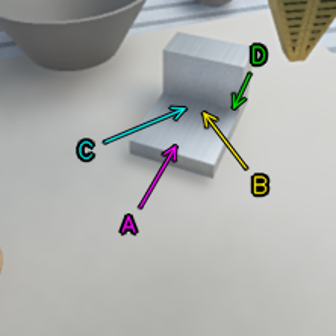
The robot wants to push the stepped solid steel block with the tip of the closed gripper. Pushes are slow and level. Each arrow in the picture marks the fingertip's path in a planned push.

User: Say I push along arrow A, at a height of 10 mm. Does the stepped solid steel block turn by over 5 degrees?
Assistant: No
